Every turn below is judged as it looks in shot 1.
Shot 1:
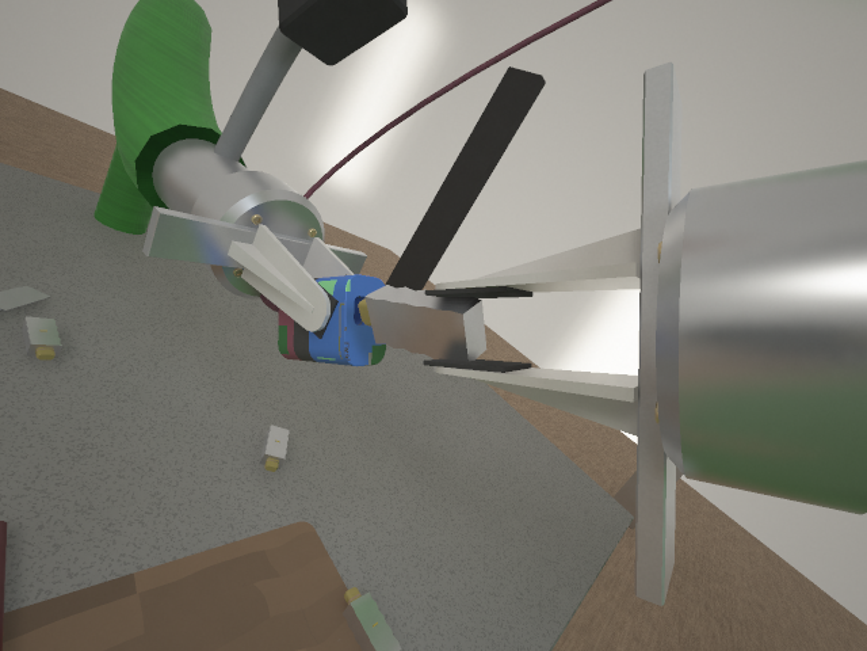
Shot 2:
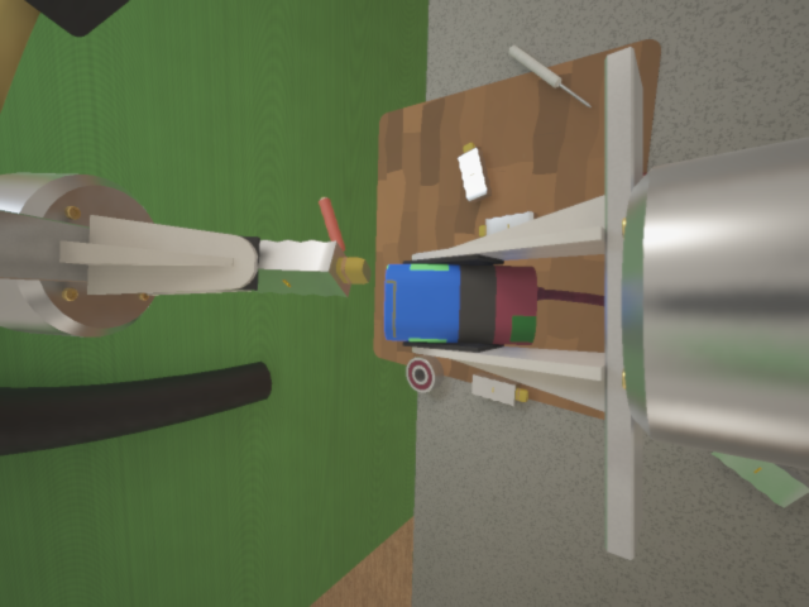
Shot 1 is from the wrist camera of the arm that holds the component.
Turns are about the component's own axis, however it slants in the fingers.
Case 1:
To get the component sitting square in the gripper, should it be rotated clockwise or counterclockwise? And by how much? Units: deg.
26° clockwise
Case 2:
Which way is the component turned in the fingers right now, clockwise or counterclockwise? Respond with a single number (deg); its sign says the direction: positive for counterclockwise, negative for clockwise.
26
